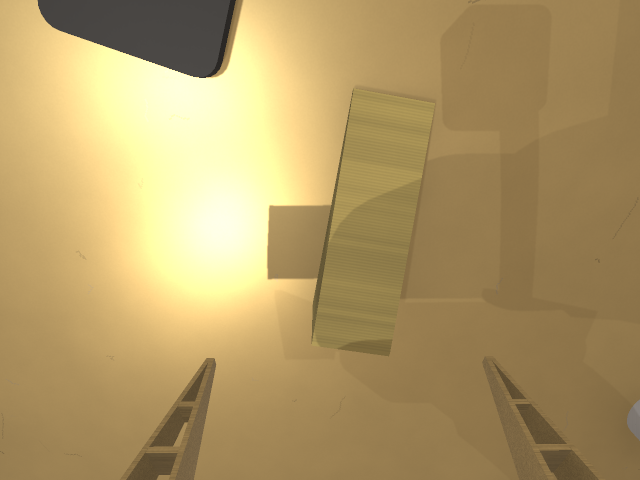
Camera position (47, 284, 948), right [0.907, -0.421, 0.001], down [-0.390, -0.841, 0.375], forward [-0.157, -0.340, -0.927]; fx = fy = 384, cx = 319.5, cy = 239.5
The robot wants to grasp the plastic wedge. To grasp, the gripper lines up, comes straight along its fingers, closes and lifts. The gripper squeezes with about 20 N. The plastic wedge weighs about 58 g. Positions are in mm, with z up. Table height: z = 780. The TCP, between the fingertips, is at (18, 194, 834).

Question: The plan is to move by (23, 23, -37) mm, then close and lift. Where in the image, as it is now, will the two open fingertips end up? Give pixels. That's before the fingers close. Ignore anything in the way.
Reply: (256, 245) and (487, 243)

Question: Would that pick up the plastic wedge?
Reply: Yes.

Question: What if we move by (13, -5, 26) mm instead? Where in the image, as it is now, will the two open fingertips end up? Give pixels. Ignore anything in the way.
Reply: (240, 416) and (564, 414)

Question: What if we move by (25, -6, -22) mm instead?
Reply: (289, 316) and (526, 314)

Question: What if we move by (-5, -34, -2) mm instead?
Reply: (249, 424) and (493, 422)

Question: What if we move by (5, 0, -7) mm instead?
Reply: (231, 344) and (489, 343)

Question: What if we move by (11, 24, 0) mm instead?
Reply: (206, 300) and (494, 297)

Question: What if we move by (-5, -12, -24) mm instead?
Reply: (233, 349) and (457, 347)

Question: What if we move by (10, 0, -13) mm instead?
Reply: (246, 329) and (495, 327)
